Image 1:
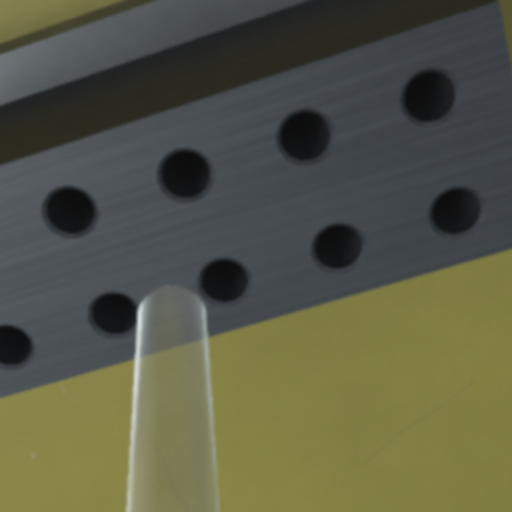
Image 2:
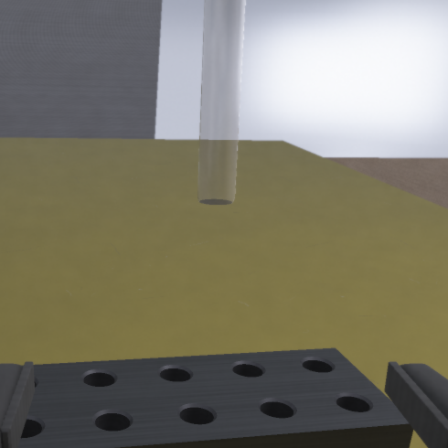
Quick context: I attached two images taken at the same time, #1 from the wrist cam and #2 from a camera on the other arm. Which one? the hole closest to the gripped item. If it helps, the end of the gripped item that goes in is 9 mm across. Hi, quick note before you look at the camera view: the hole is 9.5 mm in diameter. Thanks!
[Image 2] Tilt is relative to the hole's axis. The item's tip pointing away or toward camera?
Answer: toward

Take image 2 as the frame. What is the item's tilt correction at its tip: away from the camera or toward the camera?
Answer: The tip needs 3° away from the camera.

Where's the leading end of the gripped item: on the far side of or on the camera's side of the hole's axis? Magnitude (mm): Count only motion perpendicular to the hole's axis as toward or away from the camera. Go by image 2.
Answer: camera's side, 1 mm

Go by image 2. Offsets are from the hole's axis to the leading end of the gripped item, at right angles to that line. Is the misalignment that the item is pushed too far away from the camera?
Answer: No

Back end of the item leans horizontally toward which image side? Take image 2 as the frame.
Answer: Left

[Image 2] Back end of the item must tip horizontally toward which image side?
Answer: Right
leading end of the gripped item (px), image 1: (172, 312)
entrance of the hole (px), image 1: (185, 175)
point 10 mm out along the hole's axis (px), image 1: (184, 193)
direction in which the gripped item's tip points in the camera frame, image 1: [-0.04, -0.50, 0.86]
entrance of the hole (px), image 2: (196, 413)
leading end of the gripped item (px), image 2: (215, 201)
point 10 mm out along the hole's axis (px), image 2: (199, 381)
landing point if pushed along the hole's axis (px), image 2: (196, 415)
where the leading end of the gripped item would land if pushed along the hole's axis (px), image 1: (185, 170)

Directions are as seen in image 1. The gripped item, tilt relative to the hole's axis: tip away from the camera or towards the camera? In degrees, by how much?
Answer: towards, 3°
